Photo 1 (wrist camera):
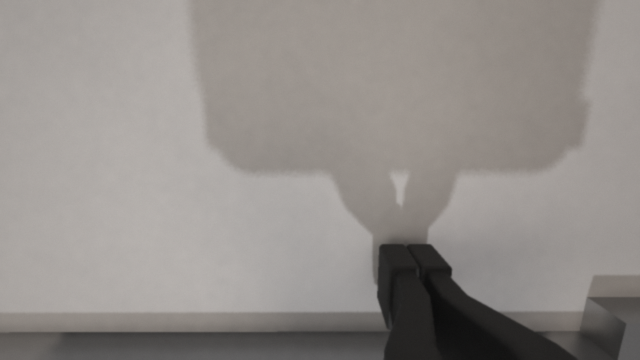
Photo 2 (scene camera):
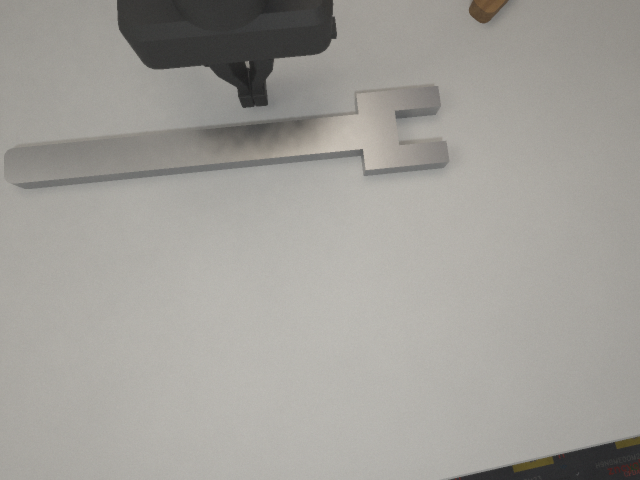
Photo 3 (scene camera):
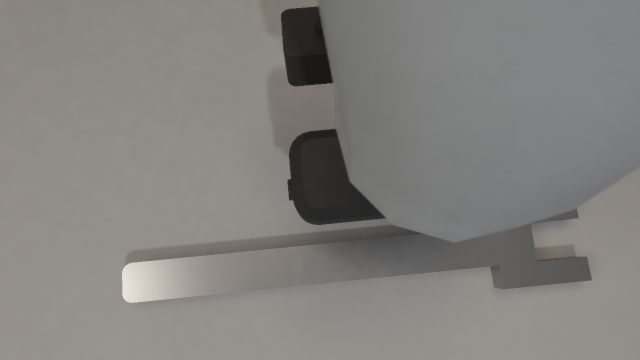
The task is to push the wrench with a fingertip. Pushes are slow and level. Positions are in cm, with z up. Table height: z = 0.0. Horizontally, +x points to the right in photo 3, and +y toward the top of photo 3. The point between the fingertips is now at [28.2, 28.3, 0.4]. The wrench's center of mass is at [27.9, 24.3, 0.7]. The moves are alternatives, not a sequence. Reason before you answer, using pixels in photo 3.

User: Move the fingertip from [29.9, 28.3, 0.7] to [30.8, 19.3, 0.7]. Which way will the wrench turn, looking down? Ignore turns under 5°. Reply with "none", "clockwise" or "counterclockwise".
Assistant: Center of mass: [374, 257]
Path: [404, 196] to [424, 340]
Looking along the push, its line passes 2.5 cm left of the center of mass.
Pushing on the left turns it clockwise.
Answer: clockwise

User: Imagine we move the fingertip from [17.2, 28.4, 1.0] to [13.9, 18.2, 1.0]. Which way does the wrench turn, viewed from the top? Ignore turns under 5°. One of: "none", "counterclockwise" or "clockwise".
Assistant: Center of mass: [374, 257]
Path: [210, 195] to [148, 359]
Looking along the push, its line passes 11.4 cm right of the center of mass.
Pushing on the right turns it counterclockwise.
Answer: counterclockwise

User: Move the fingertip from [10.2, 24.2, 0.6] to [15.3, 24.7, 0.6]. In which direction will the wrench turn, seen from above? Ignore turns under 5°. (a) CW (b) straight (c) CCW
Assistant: Center of mass: [374, 257]
Path: [101, 259] to [180, 251]
Looking along the push, its line passes 1.6 cm left of the center of mass.
The fingertip meets that side 64° from head-on, so it slides along it, and the force ends up near the center of mass.
Answer: b
